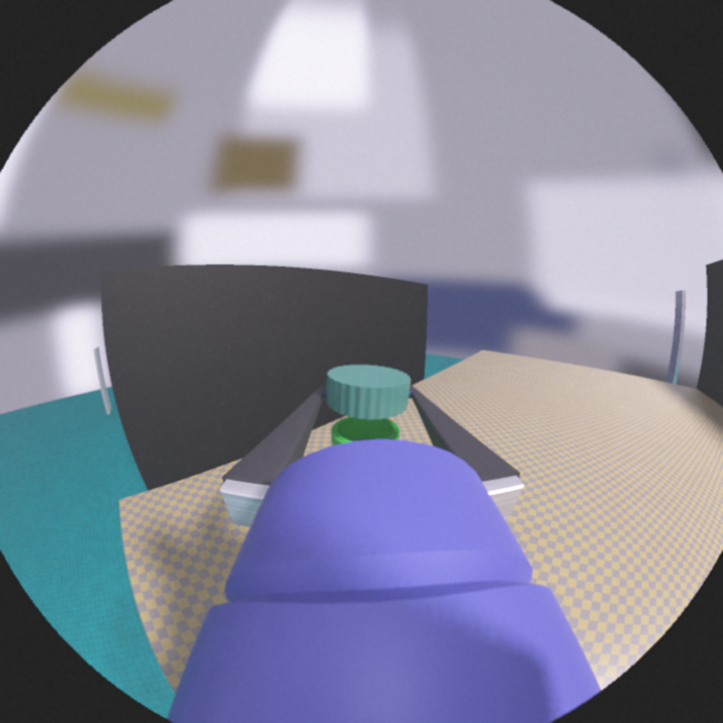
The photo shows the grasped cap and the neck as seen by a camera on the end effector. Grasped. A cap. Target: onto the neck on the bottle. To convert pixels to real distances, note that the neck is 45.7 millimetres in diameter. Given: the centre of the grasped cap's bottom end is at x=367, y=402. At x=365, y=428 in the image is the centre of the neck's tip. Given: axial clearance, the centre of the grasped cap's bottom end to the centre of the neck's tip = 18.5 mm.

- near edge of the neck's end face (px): x=365, y=445
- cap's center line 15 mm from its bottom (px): x=368, y=379
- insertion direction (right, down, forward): [0.00, 0.97, 0.22]
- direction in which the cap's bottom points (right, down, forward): [-0.06, 0.97, 0.22]
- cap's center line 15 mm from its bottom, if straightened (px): x=367, y=379
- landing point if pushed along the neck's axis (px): x=366, y=427
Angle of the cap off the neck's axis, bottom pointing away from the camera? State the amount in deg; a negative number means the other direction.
-1
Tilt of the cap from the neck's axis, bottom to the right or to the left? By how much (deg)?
left, 3°
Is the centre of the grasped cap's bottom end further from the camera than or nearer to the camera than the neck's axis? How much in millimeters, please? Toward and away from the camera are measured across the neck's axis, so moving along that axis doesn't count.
further, 0.6 mm
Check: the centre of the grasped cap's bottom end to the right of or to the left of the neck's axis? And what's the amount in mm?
right, 0.9 mm
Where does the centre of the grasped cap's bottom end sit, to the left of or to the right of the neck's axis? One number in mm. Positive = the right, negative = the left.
0.9
